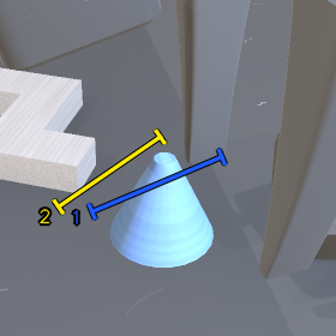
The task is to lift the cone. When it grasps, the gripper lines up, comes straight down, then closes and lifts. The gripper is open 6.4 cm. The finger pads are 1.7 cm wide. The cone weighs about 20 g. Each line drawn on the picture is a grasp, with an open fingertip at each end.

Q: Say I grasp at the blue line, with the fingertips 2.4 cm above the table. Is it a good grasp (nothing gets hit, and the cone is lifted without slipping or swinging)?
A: Yes
